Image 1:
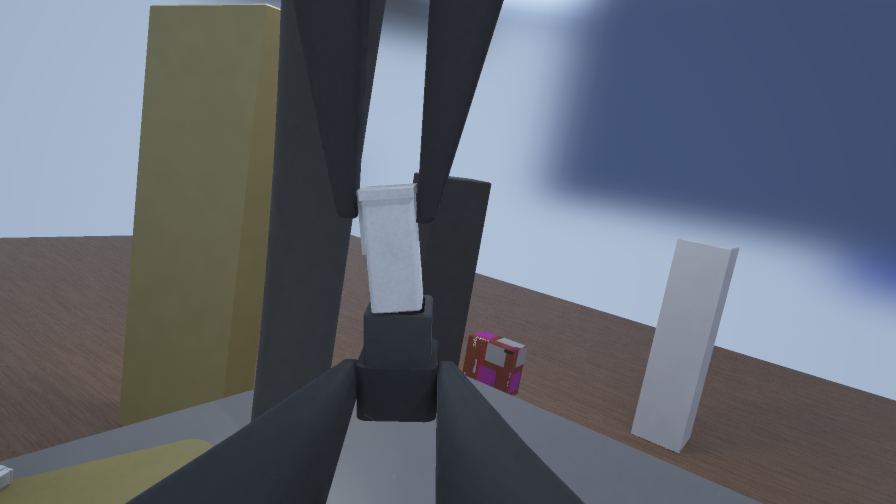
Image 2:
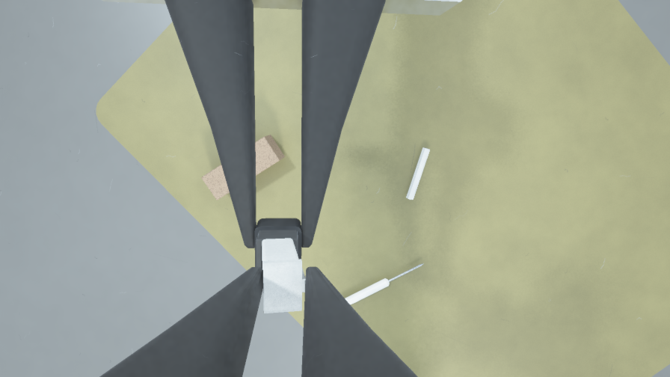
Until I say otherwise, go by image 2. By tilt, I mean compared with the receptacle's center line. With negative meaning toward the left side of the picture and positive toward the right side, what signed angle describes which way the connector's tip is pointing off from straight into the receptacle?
-5°
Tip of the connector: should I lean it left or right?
Right.
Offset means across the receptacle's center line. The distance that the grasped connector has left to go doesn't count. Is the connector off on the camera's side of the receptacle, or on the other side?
the camera's side
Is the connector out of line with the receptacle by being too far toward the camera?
Yes
